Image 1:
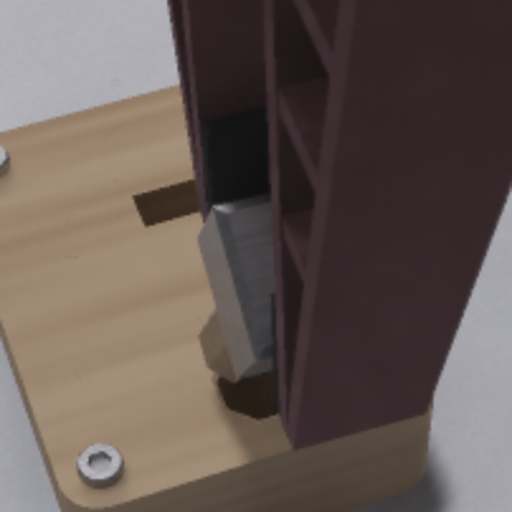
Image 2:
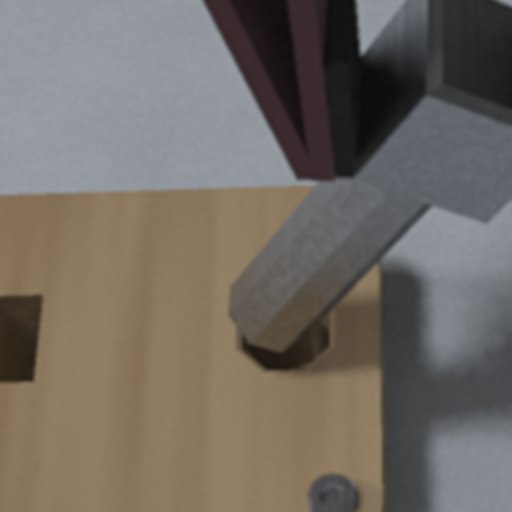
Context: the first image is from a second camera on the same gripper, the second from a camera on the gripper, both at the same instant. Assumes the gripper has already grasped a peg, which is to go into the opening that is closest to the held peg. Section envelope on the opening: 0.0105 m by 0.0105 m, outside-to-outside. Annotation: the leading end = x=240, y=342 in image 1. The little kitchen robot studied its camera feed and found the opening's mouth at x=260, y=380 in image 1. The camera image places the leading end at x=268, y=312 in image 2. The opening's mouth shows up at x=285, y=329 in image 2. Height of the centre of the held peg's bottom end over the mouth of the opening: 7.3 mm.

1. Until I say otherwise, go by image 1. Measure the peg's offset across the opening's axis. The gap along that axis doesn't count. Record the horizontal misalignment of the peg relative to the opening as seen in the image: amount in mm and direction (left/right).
2.3 mm left
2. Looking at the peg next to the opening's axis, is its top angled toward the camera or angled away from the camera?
Toward
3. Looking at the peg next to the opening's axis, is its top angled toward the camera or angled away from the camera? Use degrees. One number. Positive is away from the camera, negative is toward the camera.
-29
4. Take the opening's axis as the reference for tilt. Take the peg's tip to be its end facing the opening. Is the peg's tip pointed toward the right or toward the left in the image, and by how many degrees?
Toward the left, 8°
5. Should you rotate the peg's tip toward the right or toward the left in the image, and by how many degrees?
Toward the right, 8°
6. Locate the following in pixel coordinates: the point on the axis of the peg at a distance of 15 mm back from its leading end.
x=257, y=323
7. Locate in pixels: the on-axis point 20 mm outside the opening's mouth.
x=256, y=279
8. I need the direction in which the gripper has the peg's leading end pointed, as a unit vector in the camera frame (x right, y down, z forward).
[-0.17, 0.03, 0.99]
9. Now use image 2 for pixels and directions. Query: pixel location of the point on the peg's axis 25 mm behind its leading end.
x=369, y=200
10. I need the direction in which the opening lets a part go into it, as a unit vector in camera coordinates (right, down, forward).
[0.00, 0.50, 0.86]
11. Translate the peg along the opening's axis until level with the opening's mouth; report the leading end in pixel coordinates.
x=274, y=344
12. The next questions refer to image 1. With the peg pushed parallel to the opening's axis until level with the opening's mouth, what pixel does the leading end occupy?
x=242, y=377
